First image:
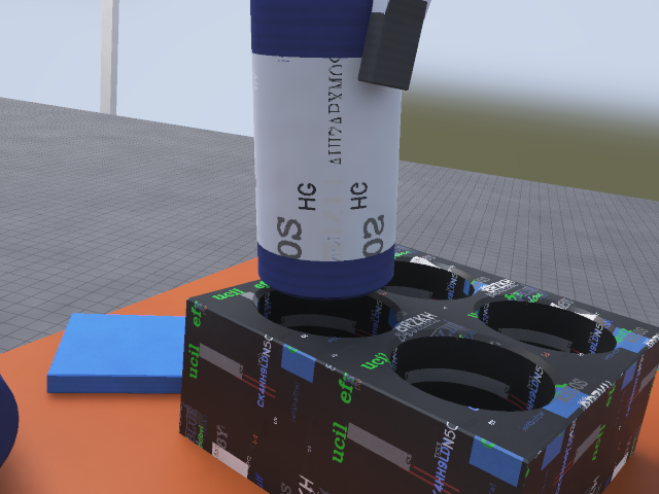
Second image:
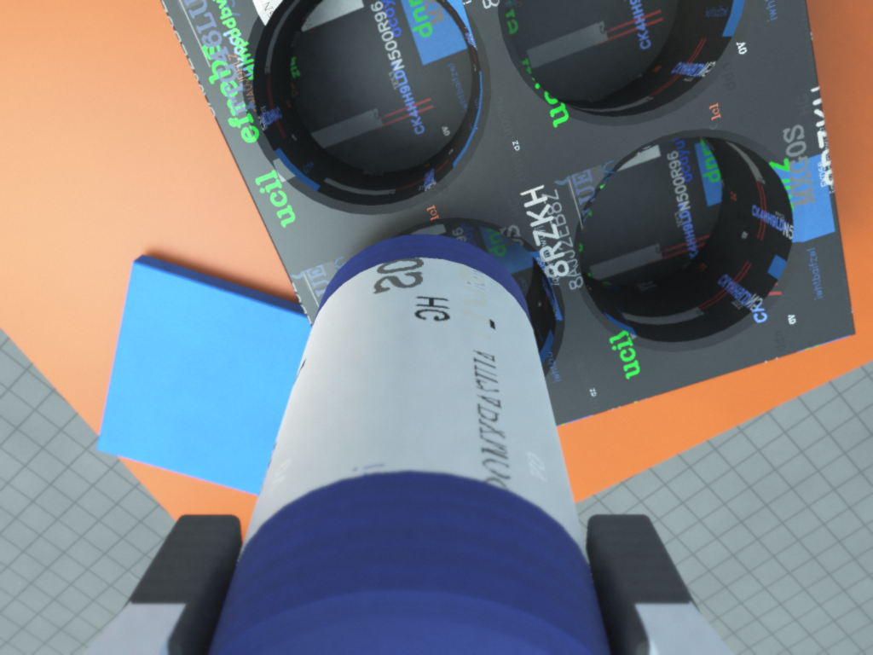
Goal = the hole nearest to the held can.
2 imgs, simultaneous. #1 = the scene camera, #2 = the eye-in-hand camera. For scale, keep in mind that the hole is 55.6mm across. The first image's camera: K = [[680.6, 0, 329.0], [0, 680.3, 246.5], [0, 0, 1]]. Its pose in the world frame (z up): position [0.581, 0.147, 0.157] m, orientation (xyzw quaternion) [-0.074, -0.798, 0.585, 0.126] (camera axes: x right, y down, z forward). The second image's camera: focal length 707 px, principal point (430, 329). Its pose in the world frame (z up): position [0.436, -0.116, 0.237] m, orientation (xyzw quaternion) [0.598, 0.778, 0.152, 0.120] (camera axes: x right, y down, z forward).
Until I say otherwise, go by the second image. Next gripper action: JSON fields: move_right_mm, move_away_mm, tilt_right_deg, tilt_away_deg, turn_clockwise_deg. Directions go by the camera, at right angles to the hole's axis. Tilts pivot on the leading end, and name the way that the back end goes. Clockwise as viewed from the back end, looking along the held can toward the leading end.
{"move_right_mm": 8.4, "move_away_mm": 2.9, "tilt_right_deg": 0, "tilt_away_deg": -7, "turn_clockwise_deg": 0}
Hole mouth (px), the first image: (328, 305)
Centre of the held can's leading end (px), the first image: (326, 274)
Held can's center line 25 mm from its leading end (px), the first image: (326, 215)
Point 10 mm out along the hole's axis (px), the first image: (330, 281)
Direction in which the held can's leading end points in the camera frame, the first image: [-0.01, 0.94, 0.34]
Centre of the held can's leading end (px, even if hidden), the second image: (423, 329)
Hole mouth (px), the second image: (455, 325)
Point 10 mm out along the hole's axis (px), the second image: (456, 340)
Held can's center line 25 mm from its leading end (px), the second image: (421, 383)
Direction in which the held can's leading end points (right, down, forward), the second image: [0.01, -0.49, 0.87]
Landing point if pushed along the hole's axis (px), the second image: (424, 316)
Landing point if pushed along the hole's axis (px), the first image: (323, 297)
